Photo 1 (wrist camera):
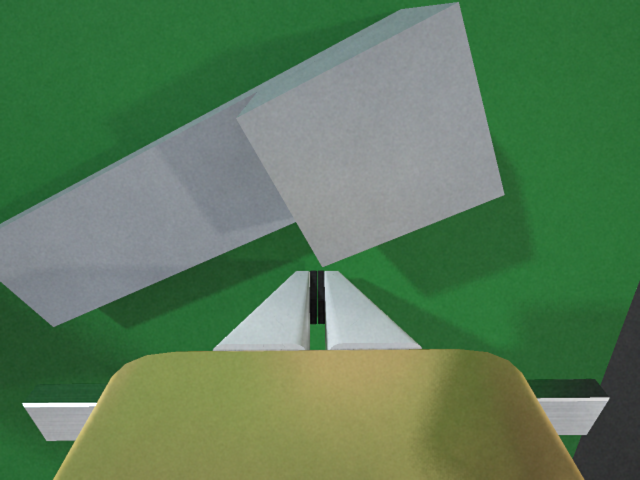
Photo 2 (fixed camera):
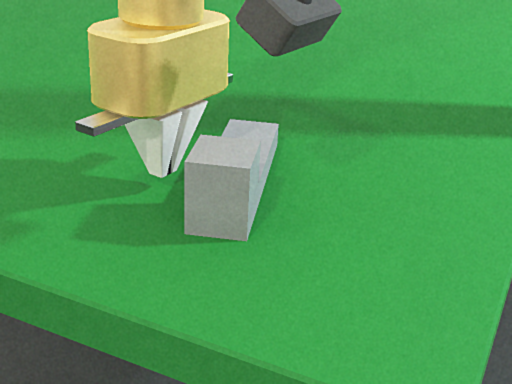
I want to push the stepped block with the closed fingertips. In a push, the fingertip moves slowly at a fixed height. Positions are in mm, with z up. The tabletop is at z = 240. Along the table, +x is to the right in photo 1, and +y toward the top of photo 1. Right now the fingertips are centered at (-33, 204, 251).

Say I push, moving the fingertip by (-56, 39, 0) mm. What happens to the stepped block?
It slides, and turns clockwise by about 30° (seen from above).

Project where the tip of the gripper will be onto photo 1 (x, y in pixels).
(130, 181)
